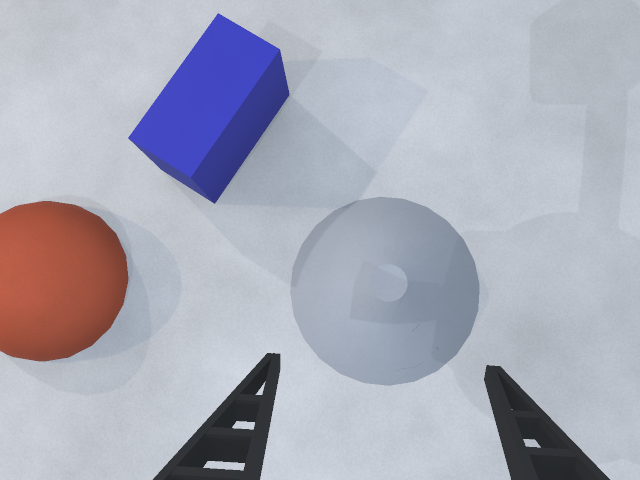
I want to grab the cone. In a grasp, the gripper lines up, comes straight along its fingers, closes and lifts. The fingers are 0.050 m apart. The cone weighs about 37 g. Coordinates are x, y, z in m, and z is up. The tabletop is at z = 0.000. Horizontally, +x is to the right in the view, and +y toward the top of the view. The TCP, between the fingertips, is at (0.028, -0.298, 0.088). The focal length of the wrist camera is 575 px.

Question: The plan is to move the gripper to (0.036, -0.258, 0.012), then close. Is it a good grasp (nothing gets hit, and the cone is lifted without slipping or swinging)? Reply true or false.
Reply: false
